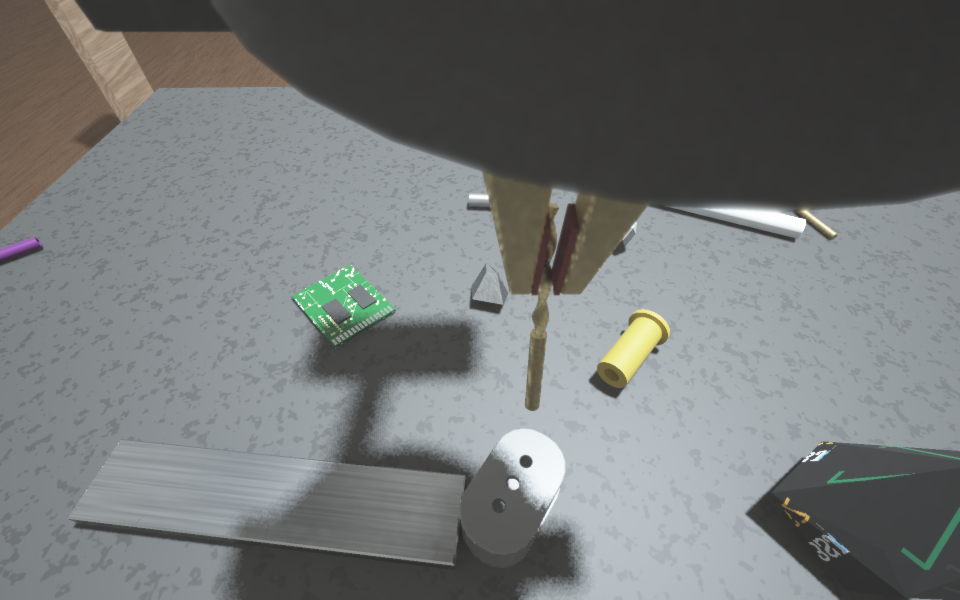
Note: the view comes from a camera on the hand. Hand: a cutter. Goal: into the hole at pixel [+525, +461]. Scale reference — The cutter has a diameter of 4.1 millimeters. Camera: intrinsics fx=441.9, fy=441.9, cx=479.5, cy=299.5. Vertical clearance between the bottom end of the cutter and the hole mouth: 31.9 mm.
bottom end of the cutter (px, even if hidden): [531, 406]
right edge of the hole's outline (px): [532, 462]
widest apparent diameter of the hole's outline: 14 px
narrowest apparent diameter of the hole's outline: 13 px
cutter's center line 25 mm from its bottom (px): [538, 340]
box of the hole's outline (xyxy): [519, 454, 532, 467]
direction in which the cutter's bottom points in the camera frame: [0.01, 0.81, 0.59]
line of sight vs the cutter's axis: 40.5 degrees
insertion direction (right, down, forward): [0.00, 0.67, 0.74]
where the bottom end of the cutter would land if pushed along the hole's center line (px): [524, 452]

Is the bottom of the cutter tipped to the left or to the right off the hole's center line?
right

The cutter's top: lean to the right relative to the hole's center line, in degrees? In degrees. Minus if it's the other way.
-2.9

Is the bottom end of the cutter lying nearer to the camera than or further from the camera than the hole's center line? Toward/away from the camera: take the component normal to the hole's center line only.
further

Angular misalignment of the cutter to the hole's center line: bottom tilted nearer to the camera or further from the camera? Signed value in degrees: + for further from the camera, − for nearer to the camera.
-11.3

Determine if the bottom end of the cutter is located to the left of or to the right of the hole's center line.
left

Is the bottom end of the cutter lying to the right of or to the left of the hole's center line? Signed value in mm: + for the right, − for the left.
-1
